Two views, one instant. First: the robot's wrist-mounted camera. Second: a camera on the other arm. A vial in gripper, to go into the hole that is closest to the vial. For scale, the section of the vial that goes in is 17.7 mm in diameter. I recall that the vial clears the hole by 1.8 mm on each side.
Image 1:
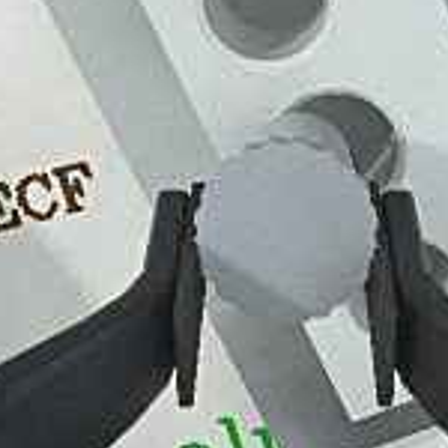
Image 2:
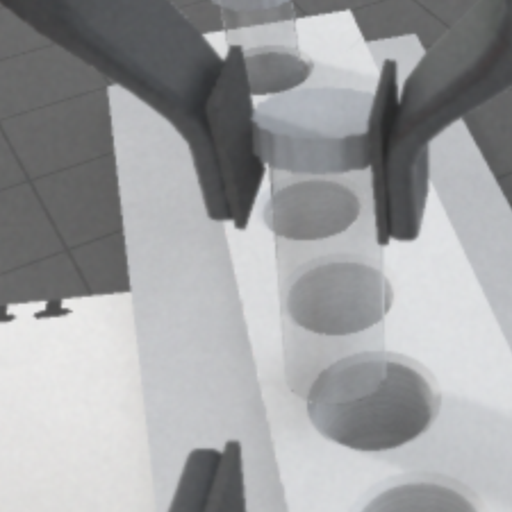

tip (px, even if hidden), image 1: (298, 164)
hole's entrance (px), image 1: (337, 154)
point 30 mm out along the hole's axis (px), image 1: (338, 232)
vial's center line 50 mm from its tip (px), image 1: (285, 233)
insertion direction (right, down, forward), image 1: [0.05, -0.25, 0.97]
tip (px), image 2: (335, 378)
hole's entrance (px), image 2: (374, 399)
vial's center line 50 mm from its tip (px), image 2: (323, 112)
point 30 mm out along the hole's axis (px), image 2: (361, 274)
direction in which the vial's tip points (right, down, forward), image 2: [-0.01, 0.87, 0.50]
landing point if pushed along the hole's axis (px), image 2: (338, 395)
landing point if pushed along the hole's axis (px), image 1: (298, 154)
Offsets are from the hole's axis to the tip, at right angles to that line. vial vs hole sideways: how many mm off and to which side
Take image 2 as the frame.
6 mm, left
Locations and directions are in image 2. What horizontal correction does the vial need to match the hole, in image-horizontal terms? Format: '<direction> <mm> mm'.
right 6 mm
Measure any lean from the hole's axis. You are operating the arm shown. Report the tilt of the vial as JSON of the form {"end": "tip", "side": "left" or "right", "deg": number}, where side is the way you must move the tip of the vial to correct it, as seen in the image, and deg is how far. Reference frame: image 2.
{"end": "tip", "side": "right", "deg": 4}
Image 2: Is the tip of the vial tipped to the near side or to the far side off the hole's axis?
near side
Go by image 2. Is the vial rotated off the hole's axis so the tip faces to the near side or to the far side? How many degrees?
near side, 12°
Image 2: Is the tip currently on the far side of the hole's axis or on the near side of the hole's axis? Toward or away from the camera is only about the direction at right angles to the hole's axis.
far side
